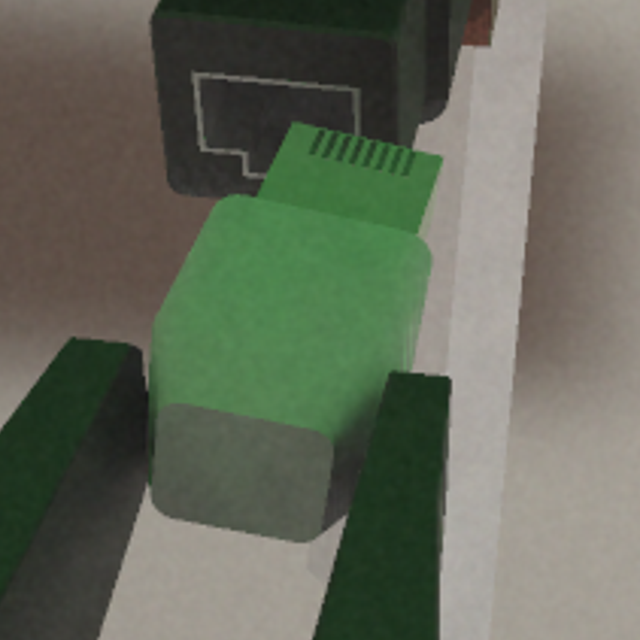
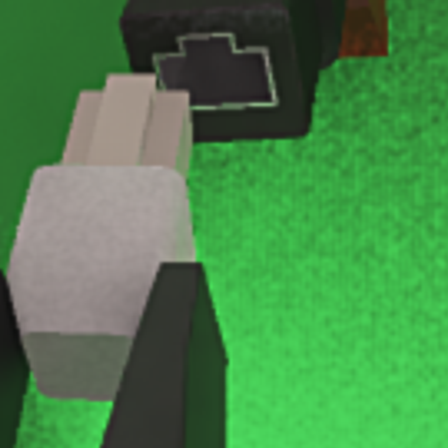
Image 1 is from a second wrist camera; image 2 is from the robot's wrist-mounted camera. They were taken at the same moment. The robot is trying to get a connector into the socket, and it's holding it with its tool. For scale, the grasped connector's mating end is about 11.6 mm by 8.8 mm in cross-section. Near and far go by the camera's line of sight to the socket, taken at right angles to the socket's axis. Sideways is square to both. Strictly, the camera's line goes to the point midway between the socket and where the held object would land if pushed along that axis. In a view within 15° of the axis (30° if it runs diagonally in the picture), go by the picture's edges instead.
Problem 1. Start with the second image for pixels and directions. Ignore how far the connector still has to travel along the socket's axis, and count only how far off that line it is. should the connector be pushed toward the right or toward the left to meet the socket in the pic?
toward the right
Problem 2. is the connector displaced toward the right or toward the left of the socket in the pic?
toward the left
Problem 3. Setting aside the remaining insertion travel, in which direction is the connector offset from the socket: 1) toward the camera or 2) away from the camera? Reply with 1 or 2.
2
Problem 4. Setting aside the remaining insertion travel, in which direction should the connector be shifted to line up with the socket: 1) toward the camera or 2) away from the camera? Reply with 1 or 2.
1
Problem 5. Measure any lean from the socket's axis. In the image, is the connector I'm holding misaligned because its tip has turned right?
No
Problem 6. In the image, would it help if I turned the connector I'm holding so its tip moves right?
Yes
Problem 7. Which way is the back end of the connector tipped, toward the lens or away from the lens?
Away from the lens
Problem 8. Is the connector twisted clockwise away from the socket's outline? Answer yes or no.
Yes
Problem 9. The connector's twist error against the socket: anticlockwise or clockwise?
The twist error is clockwise.
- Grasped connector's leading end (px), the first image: (364,171)
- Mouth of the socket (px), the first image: (278,119)
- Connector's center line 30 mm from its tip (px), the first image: (258,432)
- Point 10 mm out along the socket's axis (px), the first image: (250,196)
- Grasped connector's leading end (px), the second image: (137,113)
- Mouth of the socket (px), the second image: (215,80)
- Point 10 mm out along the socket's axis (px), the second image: (199,138)
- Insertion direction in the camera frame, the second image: [0.00, -0.64, 0.77]
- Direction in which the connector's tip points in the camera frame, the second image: [-0.05, -0.69, 0.73]
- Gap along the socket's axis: 5.4 mm
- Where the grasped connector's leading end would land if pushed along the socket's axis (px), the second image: (148,82)
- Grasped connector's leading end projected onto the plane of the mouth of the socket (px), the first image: (376,131)
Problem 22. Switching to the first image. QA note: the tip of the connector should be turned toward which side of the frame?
Left
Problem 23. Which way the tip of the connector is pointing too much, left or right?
It points too much to the right.
